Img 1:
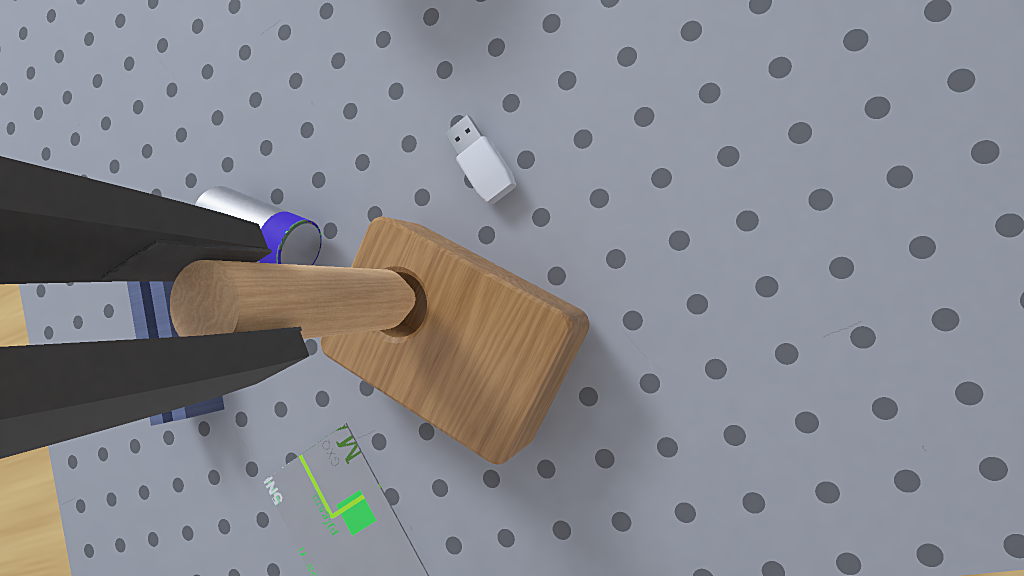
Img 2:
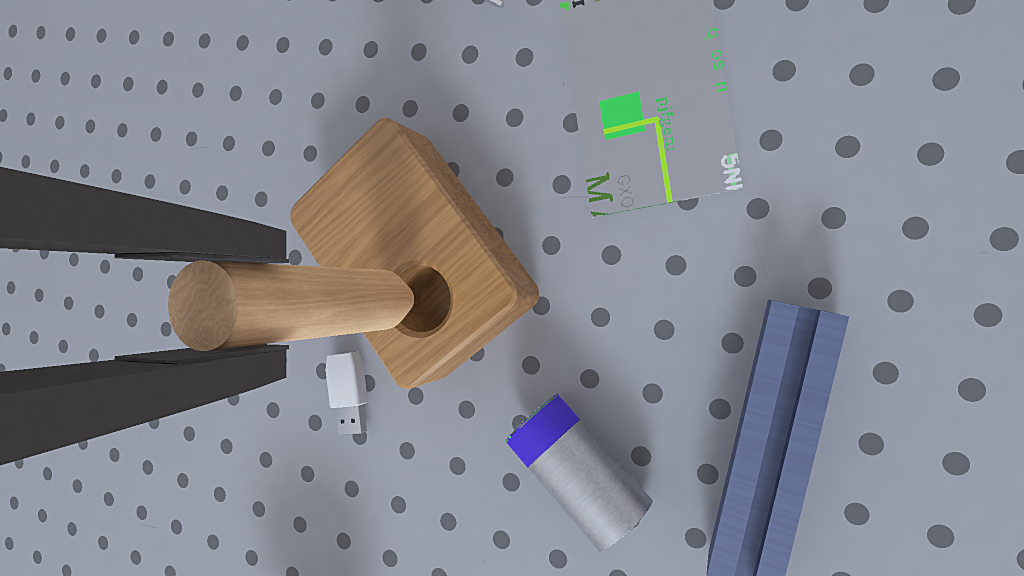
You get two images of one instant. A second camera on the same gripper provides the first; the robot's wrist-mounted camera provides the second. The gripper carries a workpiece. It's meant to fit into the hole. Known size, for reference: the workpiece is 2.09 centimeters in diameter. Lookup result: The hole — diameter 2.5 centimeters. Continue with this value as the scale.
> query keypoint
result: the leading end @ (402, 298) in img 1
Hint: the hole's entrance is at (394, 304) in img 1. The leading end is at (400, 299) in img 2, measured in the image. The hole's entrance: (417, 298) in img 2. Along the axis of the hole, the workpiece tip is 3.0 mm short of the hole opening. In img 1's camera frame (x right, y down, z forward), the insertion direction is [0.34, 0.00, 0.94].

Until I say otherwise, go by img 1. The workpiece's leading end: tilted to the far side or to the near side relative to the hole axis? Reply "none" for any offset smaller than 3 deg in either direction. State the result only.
none
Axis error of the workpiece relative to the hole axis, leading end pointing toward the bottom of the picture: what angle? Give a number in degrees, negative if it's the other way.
0
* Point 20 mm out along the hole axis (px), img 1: (364, 306)
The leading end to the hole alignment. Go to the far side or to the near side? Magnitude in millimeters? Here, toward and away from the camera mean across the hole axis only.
4.9 mm to the far side
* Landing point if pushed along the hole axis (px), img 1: (406, 298)
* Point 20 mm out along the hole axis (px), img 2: (389, 299)
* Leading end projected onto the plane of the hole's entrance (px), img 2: (405, 298)
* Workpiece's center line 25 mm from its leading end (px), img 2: (362, 300)
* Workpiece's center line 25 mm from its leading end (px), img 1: (363, 300)
